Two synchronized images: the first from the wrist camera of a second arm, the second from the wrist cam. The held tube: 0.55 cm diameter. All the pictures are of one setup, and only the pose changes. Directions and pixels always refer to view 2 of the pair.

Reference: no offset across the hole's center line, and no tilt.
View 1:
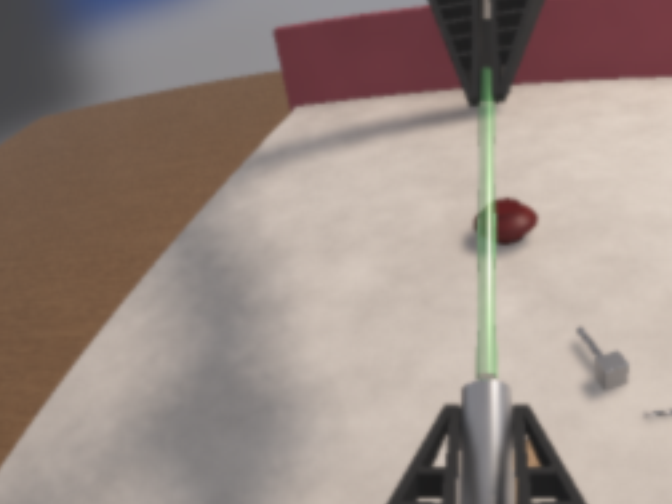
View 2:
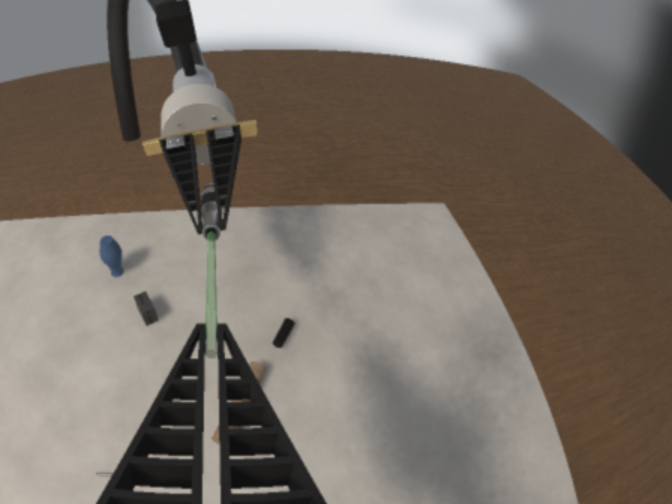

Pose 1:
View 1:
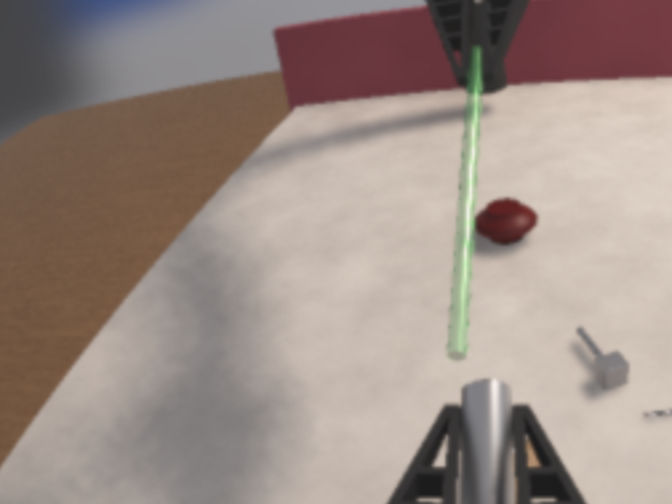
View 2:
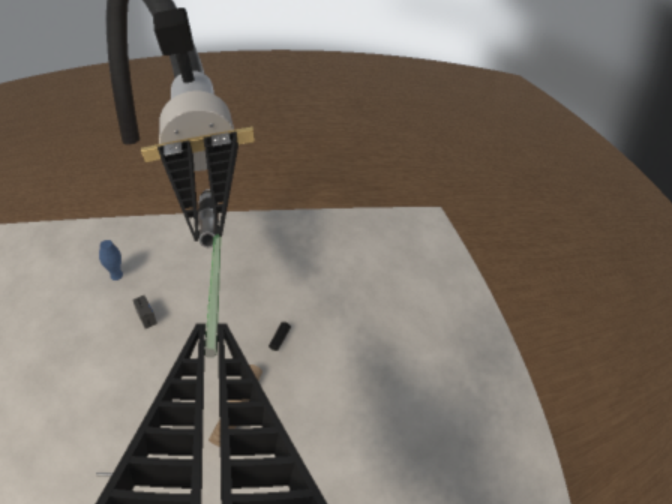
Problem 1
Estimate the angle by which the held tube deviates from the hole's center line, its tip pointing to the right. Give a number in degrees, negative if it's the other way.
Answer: 2
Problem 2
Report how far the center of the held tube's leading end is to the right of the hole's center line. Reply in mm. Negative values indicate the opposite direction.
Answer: 7.2
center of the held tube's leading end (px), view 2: (217,238)

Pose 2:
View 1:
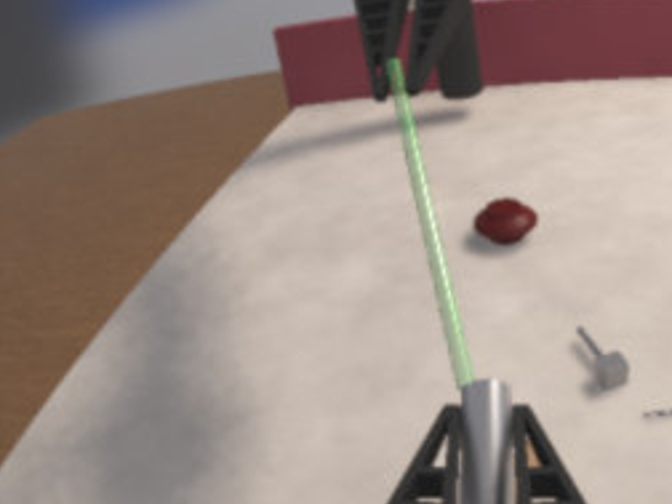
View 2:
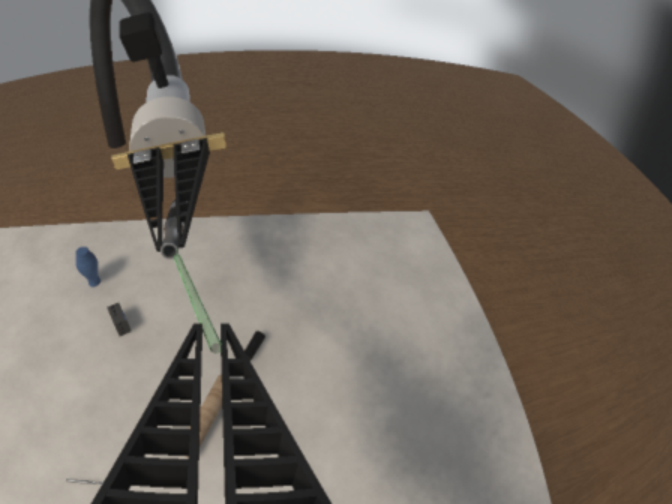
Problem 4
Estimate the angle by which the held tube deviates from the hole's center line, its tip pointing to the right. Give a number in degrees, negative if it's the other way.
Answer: -10
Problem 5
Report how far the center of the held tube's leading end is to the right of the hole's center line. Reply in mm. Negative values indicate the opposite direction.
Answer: 6.7
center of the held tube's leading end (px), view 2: (177,257)
